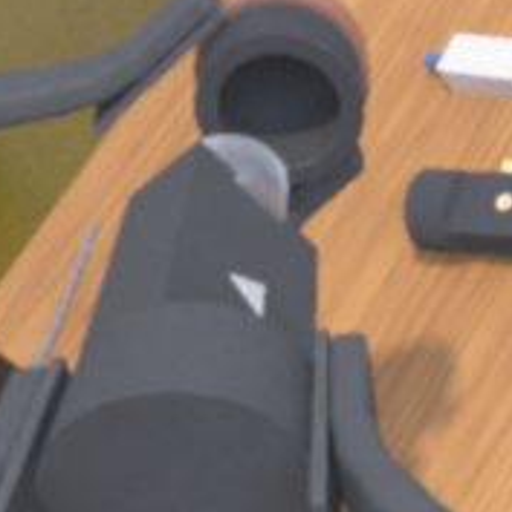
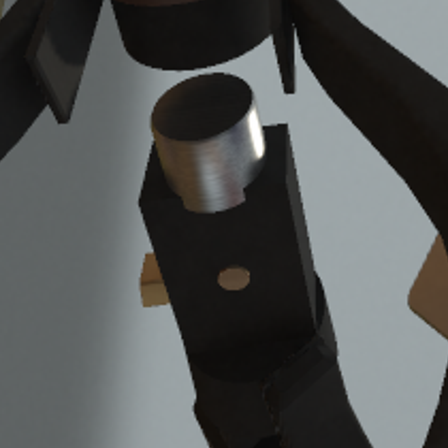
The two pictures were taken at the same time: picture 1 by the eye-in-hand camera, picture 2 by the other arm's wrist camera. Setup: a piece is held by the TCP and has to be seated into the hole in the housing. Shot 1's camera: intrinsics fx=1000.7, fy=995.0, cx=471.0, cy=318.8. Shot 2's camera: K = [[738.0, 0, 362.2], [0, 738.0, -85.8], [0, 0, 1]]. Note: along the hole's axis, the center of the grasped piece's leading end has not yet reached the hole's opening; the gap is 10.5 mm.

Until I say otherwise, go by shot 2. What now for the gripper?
Move the piece 3.9 mm right and 11.3 mm away from the camera. Then slide it straight in.
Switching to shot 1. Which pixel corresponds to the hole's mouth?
(280, 113)
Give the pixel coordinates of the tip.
(233, 182)
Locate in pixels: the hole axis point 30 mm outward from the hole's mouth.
(272, 195)
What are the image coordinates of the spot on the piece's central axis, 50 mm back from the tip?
(205, 357)
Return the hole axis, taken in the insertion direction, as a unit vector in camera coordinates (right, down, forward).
[-0.11, -0.60, 0.79]
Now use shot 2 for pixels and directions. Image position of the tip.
(202, 104)
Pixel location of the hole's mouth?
(204, 21)
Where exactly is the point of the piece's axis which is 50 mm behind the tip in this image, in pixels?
(247, 284)
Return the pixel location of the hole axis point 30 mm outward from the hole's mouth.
(231, 138)
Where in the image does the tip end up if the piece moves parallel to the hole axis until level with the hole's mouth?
(191, 59)
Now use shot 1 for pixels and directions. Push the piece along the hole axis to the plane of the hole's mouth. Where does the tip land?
(237, 154)
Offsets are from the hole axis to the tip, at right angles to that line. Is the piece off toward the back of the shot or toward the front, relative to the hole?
Toward the back
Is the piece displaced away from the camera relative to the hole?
Yes
